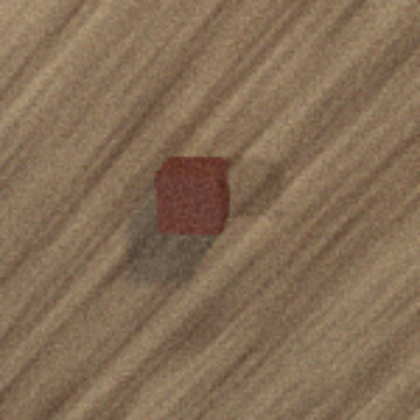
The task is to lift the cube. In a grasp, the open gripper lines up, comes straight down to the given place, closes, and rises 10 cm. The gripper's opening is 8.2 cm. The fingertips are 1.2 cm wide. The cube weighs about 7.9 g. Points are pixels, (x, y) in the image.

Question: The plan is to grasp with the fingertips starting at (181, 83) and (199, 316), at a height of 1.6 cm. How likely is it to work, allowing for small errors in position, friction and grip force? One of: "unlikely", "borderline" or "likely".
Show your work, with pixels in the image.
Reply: Way in: clear.
The fingers overlap it by 0.4 cm from their tips.
Width at the pads: 2.0 cm
Once gripped, the pads press on it head-on.
Weight: about 7.9 g
Center of mass: (193, 195), 0.0 cm horizontally from the middle of where it's gripped
The pads can hold that.
Answer: likely
